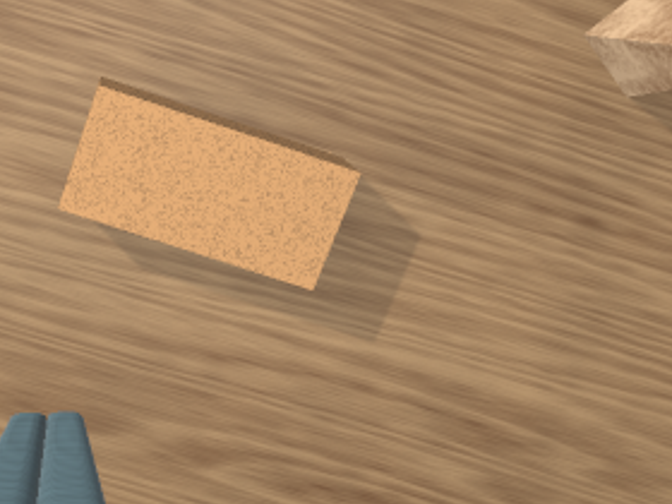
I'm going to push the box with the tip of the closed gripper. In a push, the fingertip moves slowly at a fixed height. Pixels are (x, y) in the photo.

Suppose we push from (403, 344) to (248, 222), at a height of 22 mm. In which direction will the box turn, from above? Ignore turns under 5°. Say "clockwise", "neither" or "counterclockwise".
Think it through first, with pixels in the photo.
In the photo, it goes mostly left.
The center of mass is at (205, 182). Projected to the push's height, it's at (207, 187).
The push's line passes through the center of mass.
Pushing left, through the center of mass, slides it with almost no turn.
Answer: neither
